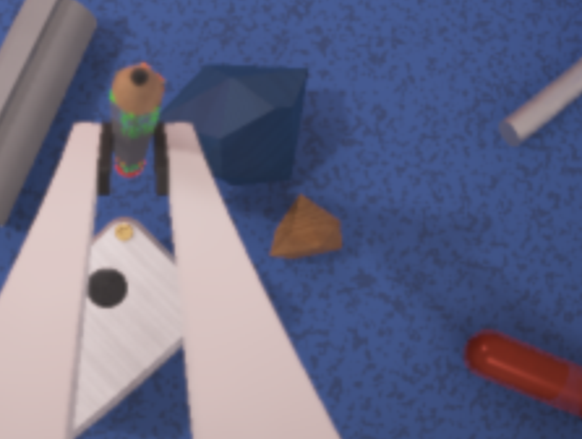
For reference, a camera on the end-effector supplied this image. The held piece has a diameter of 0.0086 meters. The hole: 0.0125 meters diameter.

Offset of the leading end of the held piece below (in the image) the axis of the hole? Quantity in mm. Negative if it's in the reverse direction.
-36.5
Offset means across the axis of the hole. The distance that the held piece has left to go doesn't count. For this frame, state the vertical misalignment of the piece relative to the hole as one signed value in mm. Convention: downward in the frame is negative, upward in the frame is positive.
+36.5 mm
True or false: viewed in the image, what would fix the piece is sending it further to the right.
False
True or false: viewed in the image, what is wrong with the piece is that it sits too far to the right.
True
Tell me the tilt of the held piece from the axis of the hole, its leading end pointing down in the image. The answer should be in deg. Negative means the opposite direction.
-8.7
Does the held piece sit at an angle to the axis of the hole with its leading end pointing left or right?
Left
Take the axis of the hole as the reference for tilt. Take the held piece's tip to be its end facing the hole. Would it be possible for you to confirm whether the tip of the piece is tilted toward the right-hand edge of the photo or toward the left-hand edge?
It is tilted toward the left-hand edge.
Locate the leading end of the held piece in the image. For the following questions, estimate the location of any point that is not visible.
[129, 163]
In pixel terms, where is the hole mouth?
[106, 287]
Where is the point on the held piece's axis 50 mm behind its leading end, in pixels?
[131, 140]
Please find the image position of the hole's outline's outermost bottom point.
[106, 308]
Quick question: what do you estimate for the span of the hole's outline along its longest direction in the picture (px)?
43 px
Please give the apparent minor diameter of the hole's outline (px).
41 px
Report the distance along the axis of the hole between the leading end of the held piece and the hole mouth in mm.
Hard to tell from nearly end-on: roughly 0 to 18 mm. A side view would settle it.
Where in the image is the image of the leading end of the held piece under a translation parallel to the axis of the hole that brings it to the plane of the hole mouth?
[131, 168]
